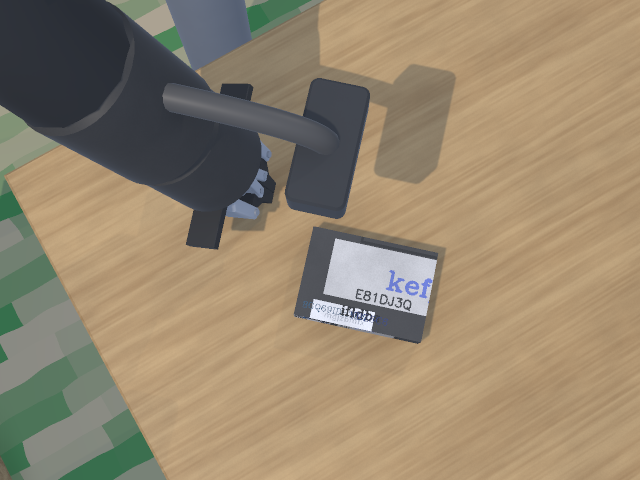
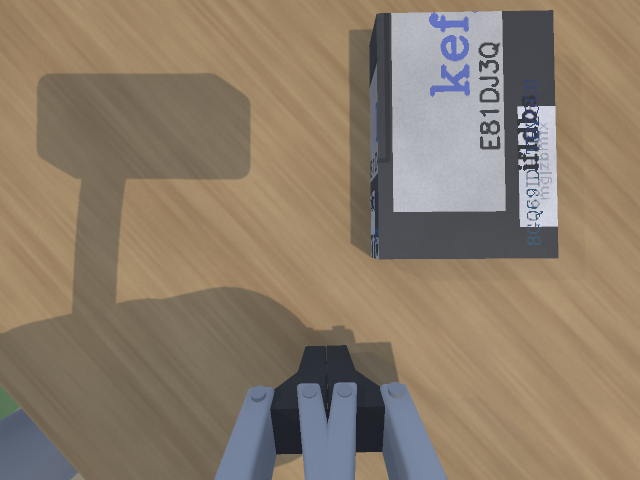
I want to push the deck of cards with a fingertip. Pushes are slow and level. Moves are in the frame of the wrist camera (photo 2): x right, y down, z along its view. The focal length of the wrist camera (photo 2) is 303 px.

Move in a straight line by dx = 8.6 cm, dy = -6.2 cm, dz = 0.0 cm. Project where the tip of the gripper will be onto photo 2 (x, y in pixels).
[554, 200]

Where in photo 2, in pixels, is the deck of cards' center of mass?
[455, 142]

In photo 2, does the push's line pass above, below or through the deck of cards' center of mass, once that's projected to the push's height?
Below it

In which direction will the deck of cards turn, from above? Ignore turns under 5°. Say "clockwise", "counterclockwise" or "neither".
counterclockwise
